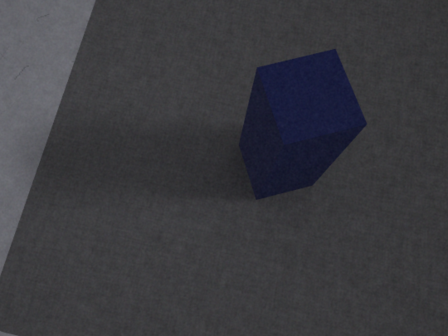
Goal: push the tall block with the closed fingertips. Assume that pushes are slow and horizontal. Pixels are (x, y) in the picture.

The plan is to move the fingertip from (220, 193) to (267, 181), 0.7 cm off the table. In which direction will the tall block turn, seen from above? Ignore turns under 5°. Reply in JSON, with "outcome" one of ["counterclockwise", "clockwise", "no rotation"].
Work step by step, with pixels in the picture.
In the picture, it goes mostly right.
The center of mass is at (289, 136). Projected to the push's height, it's at (277, 159).
The push's line passes below the center of mass.
Pushing right, below the center of mass, turns it counterclockwise.
Answer: {"outcome": "counterclockwise"}
